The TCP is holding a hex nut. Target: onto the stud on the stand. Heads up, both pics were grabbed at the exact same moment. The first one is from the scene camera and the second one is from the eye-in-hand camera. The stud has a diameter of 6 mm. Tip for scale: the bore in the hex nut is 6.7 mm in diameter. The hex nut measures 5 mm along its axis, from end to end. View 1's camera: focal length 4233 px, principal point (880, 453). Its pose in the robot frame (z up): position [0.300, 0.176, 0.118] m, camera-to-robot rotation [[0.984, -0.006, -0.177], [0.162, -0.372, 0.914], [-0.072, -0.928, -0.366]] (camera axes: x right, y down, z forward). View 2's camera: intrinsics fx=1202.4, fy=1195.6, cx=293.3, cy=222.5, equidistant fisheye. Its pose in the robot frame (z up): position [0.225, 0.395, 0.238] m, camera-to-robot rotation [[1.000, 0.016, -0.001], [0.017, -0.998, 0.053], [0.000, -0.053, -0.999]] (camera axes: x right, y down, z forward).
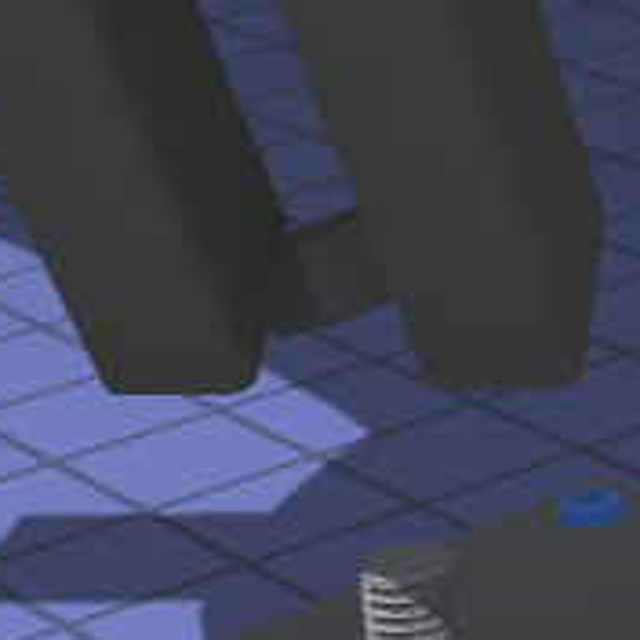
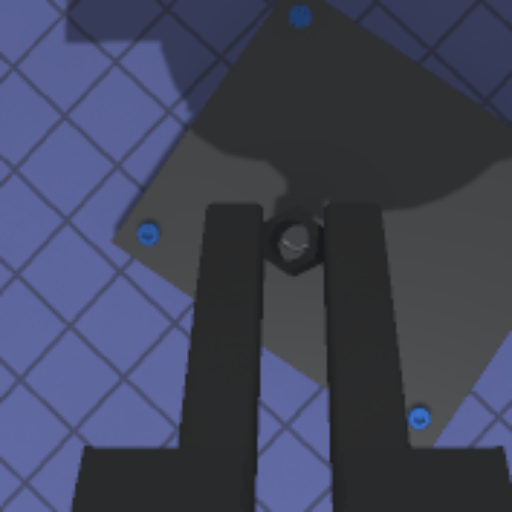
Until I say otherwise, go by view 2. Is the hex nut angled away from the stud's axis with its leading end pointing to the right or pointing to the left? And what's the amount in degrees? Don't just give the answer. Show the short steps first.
Leading end at (298, 244)
10 mm back along its center line: (279, 235)
If it were straight, that would be at (298, 242)
The difference has a component of 19.2 px to the left
At about 6.29 px/mm, that's 19.2 / 6.29 = 3.1 mm
Its upper end leans asin(3.1 / 10) = 18° that way, so its leading end points to the right
Final answer: 18° right

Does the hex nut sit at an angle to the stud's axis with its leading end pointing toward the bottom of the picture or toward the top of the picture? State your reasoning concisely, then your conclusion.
Leading end at (298, 244)
10 mm back along its center line: (279, 235)
If it were straight, that would be at (298, 242)
The difference has a component of 7.5 px toward the top of the picture
At about 6.25 px/mm, that's 7.5 / 6.25 = 1.2 mm
Its upper end leans asin(1.2 / 10) = 7° that way, so its leading end points toward the bottom of the picture
Final answer: Down

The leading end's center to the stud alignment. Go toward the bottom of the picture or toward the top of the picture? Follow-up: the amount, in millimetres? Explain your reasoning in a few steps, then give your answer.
Leading end at (298, 244), stud at (296, 231)
Gap along the axis ≈ 17.6 mm
Pushed straight on, it lands at (298, 248)
Its miss has a component of 16.8 px toward the bottom of the picture
Scale that way ≈ 5.47 px/mm
Offset = 16.8 / 5.47 = 3.1 mm
Final answer: 3.1 mm up

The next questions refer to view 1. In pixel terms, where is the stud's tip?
(405, 560)

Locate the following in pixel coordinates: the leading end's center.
(362, 304)

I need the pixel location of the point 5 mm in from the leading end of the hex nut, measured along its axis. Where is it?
(330, 224)

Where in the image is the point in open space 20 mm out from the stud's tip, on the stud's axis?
(367, 248)

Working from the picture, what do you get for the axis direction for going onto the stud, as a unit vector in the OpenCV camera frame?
[0.07, 0.93, 0.37]

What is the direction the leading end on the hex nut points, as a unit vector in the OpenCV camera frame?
[0.35, 0.92, 0.19]

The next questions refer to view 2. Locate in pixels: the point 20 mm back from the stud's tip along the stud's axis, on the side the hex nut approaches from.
(297, 225)

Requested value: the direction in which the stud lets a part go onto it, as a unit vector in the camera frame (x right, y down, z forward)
[0.00, 0.05, 1.00]

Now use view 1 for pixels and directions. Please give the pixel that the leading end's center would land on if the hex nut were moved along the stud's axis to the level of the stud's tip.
(396, 580)
